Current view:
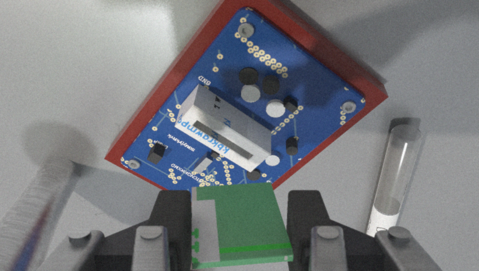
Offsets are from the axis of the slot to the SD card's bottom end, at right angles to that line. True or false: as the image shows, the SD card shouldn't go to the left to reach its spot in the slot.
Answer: False
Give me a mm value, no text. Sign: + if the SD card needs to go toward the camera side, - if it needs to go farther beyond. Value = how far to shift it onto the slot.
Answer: -3.6
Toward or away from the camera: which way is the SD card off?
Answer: Toward the camera
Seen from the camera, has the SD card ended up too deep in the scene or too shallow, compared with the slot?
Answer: Too shallow
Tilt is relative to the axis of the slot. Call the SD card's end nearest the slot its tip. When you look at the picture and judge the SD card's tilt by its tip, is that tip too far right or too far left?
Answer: The tip is too far left.
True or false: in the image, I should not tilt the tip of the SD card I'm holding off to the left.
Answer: True
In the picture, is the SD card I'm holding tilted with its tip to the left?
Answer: Yes
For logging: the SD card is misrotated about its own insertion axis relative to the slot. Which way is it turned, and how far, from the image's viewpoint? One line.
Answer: counterclockwise 37 degrees
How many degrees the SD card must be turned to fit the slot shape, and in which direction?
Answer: 37° clockwise
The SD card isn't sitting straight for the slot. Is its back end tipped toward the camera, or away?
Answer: Toward
